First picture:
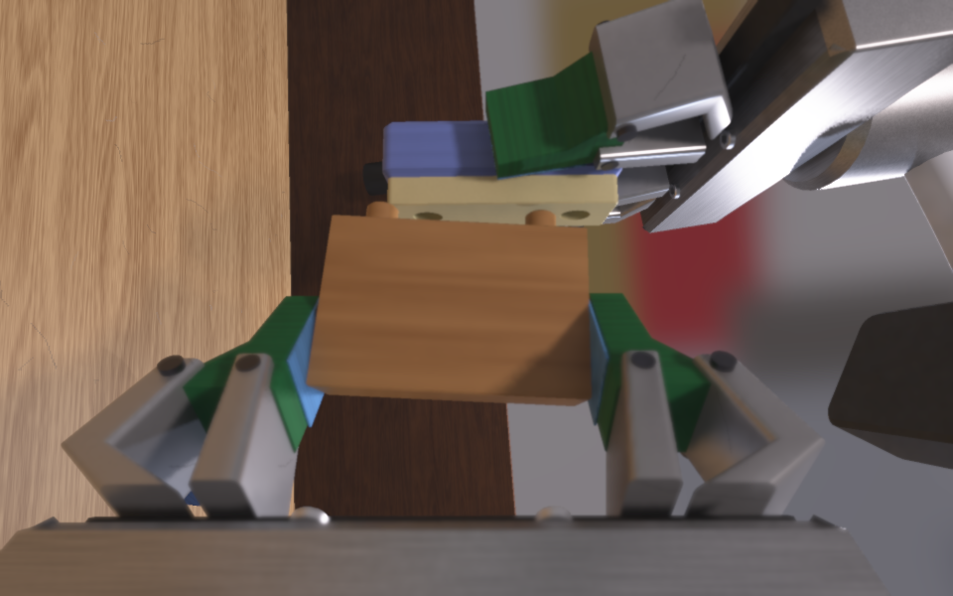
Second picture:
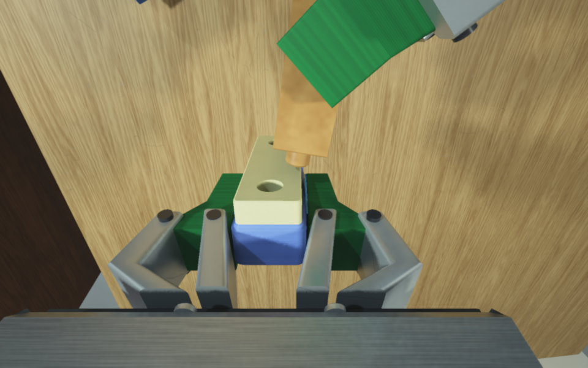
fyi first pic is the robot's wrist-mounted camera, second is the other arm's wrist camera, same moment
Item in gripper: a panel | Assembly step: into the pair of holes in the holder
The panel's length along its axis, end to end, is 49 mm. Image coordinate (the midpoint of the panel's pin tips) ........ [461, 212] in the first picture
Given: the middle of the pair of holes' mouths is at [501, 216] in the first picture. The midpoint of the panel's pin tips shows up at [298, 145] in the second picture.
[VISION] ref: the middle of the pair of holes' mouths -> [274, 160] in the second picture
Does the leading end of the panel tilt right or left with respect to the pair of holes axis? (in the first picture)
Right
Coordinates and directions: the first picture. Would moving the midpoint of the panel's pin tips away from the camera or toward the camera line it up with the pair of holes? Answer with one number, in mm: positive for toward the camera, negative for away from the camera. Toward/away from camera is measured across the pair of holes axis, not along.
-9.1
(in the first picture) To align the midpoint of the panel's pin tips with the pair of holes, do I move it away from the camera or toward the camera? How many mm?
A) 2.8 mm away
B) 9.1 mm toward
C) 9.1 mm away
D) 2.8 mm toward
C
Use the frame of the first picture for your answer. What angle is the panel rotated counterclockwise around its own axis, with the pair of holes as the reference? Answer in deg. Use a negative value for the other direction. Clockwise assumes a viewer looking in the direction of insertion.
-2
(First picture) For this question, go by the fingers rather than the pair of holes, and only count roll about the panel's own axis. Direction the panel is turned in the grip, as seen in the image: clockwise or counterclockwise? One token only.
clockwise
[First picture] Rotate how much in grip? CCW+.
+2°
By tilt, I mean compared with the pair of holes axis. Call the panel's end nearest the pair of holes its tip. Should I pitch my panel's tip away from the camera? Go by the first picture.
No.
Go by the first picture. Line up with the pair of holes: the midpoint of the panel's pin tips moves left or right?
Right
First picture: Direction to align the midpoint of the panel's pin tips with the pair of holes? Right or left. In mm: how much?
Right, 10.9 mm
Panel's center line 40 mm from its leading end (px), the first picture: [452, 360]
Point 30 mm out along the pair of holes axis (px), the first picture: [502, 320]
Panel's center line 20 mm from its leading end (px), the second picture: [307, 95]
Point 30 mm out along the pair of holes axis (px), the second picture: [271, 75]
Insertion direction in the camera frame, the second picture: [0.00, 0.89, 0.46]
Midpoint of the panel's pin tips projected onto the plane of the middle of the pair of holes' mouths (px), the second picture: [298, 150]
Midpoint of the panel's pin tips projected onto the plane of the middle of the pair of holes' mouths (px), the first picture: [461, 205]
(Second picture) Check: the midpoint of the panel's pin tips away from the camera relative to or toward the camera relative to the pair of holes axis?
Away
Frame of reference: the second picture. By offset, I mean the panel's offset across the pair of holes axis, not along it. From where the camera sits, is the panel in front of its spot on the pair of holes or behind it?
behind
